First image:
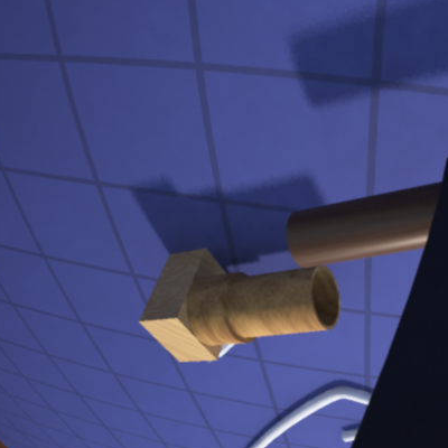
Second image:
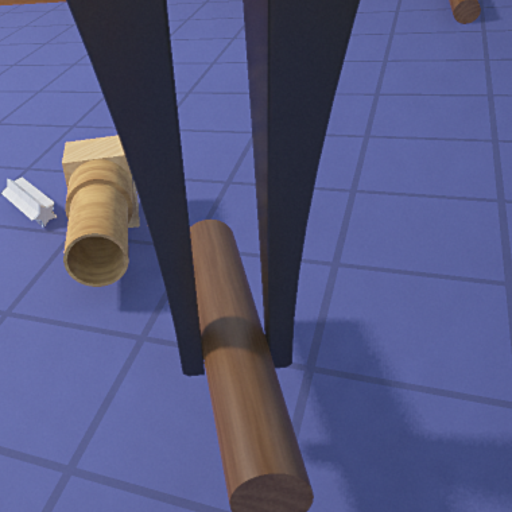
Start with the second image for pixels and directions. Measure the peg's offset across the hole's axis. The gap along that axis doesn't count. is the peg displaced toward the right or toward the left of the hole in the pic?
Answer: toward the right
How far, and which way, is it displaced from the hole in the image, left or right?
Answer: 37.3 mm right
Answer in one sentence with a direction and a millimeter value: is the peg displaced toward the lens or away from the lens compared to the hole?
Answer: It is displaced 13.6 mm toward the lens.
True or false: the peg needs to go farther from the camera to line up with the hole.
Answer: True
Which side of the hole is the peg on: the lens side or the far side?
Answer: the lens side
